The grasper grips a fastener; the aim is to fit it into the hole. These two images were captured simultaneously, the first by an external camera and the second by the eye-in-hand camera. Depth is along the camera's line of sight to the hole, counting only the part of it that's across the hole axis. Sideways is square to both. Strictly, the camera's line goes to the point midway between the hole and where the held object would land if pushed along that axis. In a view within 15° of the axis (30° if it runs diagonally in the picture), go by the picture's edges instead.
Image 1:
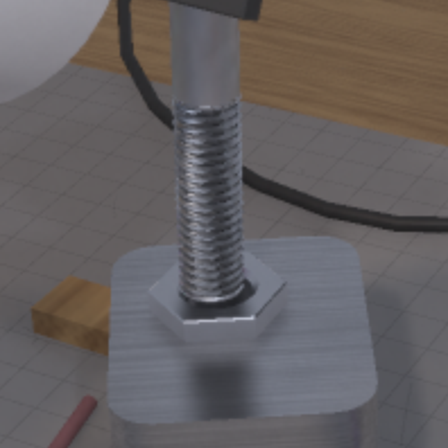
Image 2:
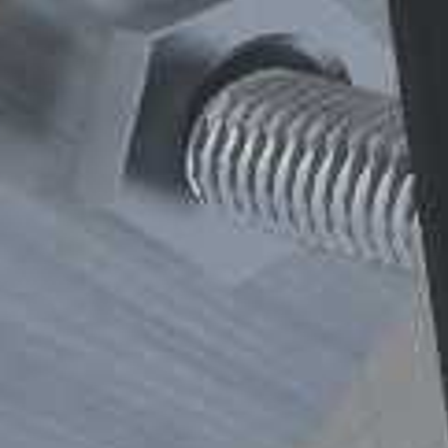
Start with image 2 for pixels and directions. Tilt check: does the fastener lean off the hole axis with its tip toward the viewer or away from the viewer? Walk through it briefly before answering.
If it were straight, the fastener would be seen about 38° from end-on
It's seen about 41° from end-on
Its tail end leans 41 - 38 = 3° away from the viewer, so its tip points toward the viewer
So: toward
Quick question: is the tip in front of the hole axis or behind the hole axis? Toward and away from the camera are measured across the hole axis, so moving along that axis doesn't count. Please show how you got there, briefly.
Image 2: tip at (255, 143), hole at (270, 126)
Image 1: tip at (211, 286), hole at (217, 285)
Let g be the gap along the axis, d the offset away from image 2's camera, and s the offset downward in image 2
s ≈ 2.0 mm
In image 2 it looks -0.6 mm out along the axis: 0.62 g + 0.78 d - 0.01 s = -0.6
In image 1 it looks -1.4 mm across the axis (right is positive): 0.97 d + 0.26 s = -1.4
Solving: g = 1.6 mm, d = -2.0 mm
So: in front
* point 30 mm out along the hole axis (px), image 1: (210, 179)
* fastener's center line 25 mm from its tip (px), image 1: (209, 195)
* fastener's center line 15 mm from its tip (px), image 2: (362, 173)
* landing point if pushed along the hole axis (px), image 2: (245, 140)
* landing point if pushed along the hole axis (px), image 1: (212, 291)
